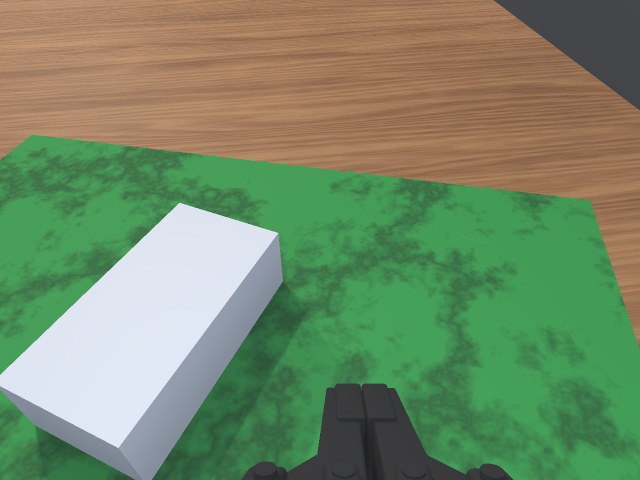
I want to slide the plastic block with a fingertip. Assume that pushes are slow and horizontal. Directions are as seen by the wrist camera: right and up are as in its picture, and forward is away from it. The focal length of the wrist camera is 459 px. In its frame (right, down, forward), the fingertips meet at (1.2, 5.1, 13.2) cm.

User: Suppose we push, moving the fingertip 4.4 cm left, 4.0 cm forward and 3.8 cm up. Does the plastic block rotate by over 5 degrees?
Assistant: Yes

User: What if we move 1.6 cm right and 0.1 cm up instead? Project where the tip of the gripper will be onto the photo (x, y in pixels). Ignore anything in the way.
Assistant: (415, 412)

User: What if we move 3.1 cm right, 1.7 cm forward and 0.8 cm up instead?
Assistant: (452, 371)
